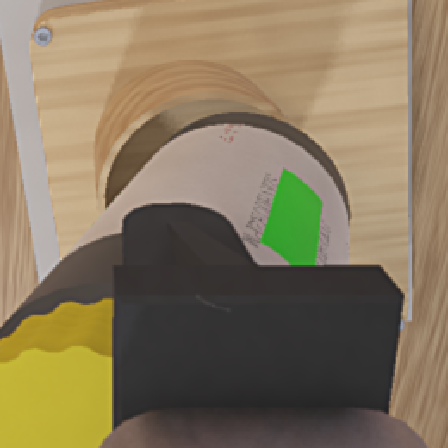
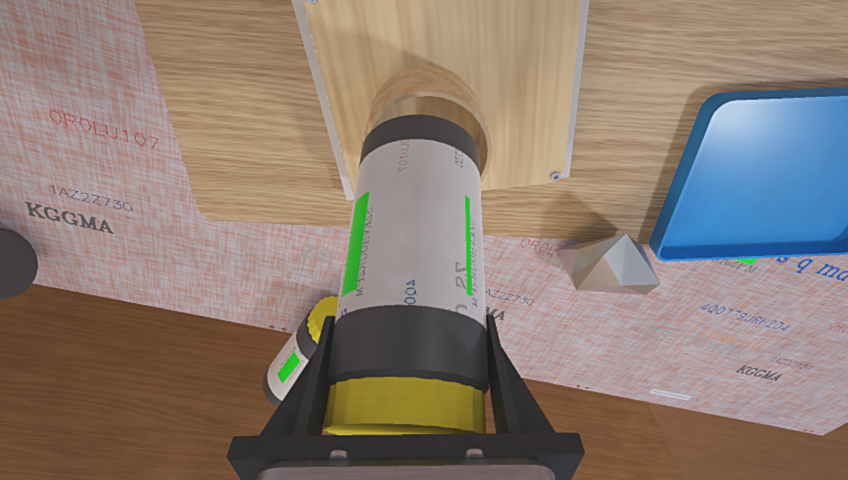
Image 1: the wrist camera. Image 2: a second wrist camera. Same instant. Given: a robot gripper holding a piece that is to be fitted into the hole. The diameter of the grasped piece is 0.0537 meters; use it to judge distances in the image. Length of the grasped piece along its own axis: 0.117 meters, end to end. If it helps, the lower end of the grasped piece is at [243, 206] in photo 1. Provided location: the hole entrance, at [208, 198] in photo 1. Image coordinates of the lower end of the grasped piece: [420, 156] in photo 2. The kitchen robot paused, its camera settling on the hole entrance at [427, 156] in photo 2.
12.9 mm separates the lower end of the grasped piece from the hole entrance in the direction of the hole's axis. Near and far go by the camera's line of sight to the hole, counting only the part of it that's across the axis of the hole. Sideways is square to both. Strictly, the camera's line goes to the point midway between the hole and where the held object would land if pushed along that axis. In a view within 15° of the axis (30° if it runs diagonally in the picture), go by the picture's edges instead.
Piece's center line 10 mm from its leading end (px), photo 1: [237, 220]
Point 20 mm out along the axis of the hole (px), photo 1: [222, 229]
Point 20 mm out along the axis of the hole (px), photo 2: [427, 176]
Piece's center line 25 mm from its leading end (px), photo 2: [417, 200]
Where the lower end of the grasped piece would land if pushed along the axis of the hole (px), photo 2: [420, 143]
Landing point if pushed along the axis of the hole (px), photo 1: [232, 188]
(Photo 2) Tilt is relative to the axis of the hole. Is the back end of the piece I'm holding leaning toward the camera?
No.
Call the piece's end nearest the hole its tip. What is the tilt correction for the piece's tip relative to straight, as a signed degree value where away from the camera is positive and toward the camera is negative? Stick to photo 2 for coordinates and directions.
+21°
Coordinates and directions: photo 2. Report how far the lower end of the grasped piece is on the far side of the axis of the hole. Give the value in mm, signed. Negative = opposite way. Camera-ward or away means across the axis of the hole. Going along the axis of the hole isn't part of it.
-7
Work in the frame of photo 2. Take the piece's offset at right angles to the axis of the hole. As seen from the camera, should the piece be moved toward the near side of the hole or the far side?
far
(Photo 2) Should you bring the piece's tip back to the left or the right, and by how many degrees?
The left, 3°
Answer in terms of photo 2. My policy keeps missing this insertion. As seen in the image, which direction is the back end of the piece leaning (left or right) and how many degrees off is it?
Left, 3 degrees
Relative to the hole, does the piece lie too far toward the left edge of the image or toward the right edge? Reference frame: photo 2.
It lies too far toward the left edge.
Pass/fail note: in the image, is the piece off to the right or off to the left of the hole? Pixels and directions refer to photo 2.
Off to the left
